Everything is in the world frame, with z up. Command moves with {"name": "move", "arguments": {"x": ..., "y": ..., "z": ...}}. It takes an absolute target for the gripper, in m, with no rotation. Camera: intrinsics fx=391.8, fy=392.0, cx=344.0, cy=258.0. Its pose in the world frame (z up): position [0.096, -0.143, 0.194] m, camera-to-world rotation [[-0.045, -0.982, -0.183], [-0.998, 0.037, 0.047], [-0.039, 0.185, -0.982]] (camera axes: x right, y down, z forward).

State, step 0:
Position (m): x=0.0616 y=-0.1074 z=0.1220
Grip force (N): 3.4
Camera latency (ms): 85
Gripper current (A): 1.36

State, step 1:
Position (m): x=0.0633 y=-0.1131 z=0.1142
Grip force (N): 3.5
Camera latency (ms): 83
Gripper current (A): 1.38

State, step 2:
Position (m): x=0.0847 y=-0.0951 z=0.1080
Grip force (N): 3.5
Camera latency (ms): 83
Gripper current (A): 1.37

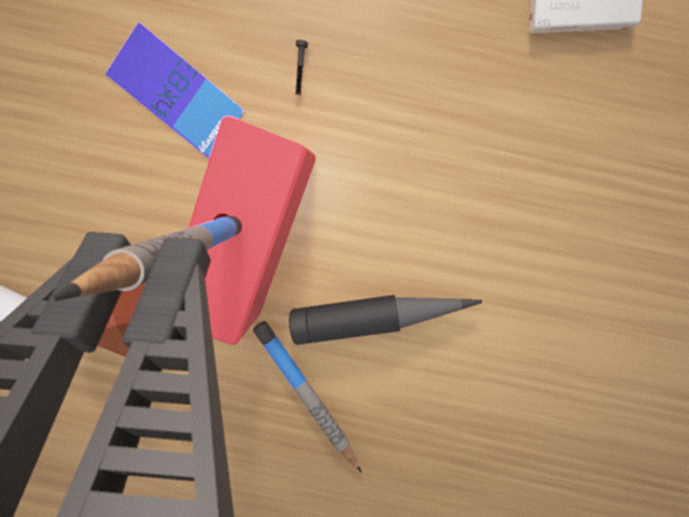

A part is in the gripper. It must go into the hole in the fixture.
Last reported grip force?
3.5 N
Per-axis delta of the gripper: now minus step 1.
x=0.0214 y=0.0180 z=-0.0062
